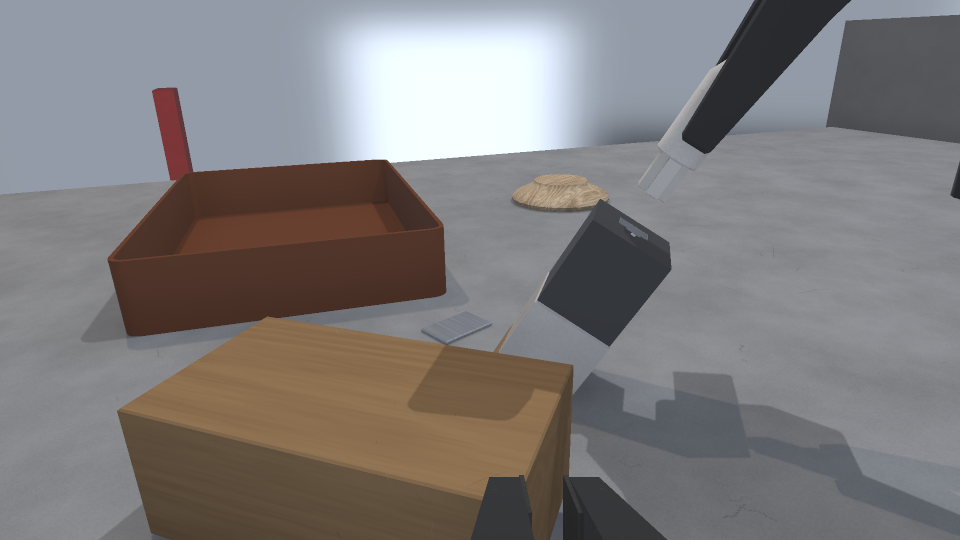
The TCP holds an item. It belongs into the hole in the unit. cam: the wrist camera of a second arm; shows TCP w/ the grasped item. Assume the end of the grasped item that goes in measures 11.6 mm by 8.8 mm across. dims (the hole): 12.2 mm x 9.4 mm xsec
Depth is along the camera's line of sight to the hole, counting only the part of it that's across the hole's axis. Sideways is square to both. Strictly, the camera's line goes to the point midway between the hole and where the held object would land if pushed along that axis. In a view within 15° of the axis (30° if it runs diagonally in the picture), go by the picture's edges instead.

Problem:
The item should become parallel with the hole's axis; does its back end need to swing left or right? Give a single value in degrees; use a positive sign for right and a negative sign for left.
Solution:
0.0
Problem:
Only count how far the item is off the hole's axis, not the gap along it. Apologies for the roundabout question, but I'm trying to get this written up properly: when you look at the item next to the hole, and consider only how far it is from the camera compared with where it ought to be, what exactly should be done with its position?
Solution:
Move it farther from the camera
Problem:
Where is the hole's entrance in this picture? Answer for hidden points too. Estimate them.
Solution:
(633, 228)
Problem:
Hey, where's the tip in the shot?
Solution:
(651, 192)
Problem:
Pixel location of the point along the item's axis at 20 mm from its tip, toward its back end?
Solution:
(684, 146)
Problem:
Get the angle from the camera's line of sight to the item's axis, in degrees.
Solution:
76.8°
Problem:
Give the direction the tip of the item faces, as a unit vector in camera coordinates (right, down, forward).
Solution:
[-0.46, 0.75, 0.47]
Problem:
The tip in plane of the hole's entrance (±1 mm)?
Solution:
No
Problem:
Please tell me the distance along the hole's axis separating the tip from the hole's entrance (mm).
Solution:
16.0 mm
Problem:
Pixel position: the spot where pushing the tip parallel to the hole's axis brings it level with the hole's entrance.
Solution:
(626, 226)
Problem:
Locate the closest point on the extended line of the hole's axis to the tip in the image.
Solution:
(658, 194)
